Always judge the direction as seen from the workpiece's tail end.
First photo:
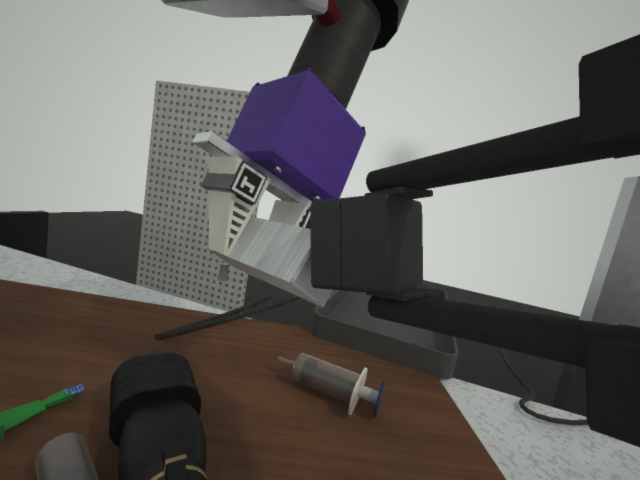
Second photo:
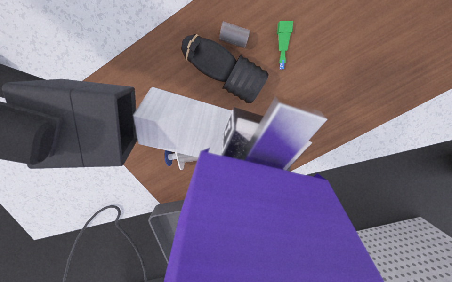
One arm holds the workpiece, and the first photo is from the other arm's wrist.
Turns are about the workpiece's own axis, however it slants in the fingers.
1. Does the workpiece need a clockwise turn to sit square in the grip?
yes
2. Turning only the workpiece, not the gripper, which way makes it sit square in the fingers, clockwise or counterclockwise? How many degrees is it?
10.9° clockwise
